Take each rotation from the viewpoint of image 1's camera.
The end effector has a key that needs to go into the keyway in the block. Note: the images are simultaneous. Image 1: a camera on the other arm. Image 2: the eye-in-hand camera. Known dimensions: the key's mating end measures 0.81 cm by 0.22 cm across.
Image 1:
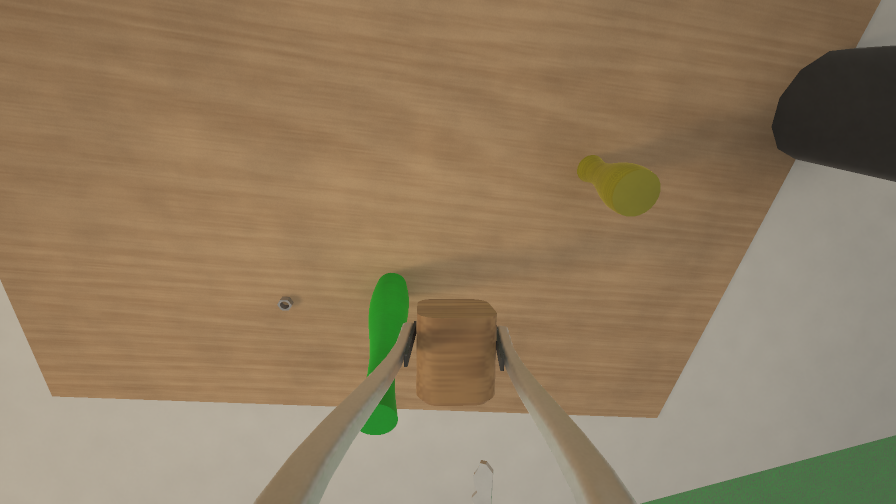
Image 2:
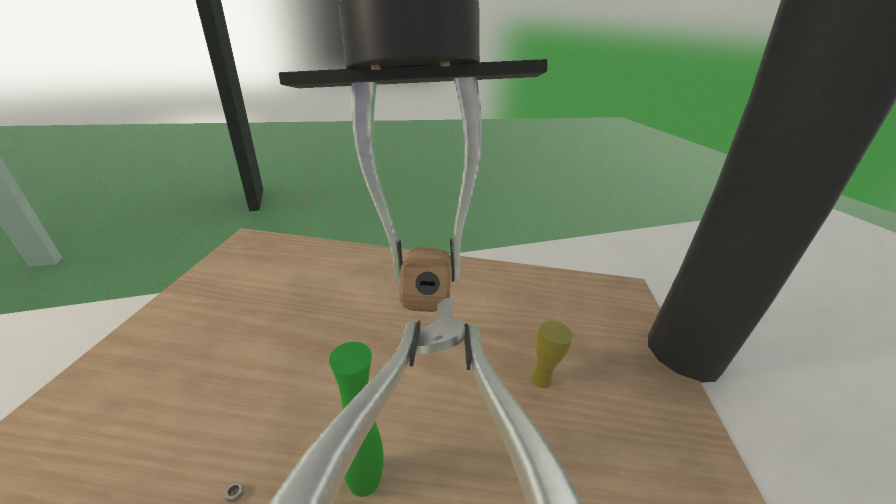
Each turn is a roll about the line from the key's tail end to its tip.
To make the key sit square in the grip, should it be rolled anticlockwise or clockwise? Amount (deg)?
20.0° anticlockwise

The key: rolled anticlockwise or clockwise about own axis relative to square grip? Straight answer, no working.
clockwise
